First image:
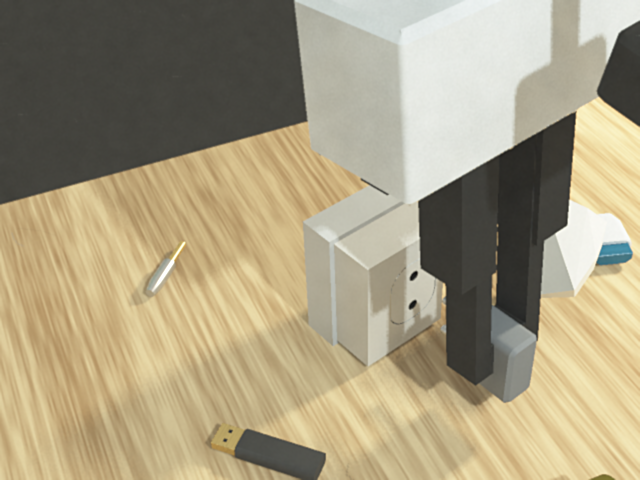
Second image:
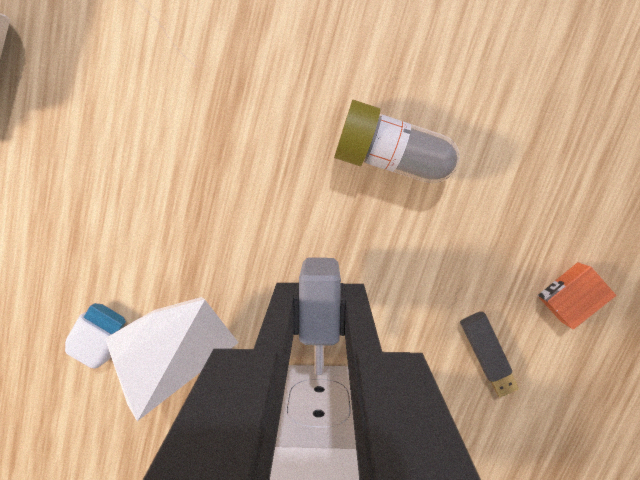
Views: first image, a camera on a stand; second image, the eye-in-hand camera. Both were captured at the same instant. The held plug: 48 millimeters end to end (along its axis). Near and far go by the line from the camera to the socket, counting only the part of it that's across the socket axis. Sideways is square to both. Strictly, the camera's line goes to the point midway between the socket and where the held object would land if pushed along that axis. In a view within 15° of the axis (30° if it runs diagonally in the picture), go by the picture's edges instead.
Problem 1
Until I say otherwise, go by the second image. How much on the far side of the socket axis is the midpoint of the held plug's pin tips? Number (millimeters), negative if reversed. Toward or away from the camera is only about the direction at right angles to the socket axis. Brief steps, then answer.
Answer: The second image: tip at (319, 362), socket at (318, 400)
The first image: tip at (443, 313), socket at (413, 290)
Let g be the gap along the axis, d the offset away from the second image's camera, and s the offset to the right in the second image
s ≈ 0.0 mm
In the second image it looks 16.9 mm out along the axis: 0.82 g + 0.57 d = 16.9
In the first image it looks 0.0 mm across the axis (down is positive): 0.59 d + 0.81 s = 0.0
Solving: g = 20.6 mm, d = 0.0 mm
Answer: 0.0
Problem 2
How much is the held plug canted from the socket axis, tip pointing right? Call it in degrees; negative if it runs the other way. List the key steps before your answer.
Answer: Tip at (319, 362)
30 mm back along its center line: (319, 302)
If it were straight, that would be at (320, 302)
The difference has a component of 0.1 px left
At about 2.16 px/mm, that's 0.1 / 2.16 = 0.0 mm
Its back end leans asin(0.0 / 30) = 0° that way
Answer: 0
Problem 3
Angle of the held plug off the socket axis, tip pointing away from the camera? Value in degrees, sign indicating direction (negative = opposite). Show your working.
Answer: If it were straight, the held plug would be seen about 61° from end-on
It's seen about 60° from end-on
Its back end leans 61 - 60 = 1° towards the camera, so its tip points away from the camera
Answer: 1
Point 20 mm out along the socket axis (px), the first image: (443, 313)
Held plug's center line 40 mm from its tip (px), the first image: (509, 361)
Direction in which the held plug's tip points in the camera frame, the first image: [-0.63, -0.48, 0.60]
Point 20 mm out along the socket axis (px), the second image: (319, 363)
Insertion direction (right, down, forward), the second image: [-0.01, 0.98, 0.19]
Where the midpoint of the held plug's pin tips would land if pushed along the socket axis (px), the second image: (318, 400)
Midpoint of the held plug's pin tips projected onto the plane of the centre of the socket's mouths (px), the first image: (413, 290)
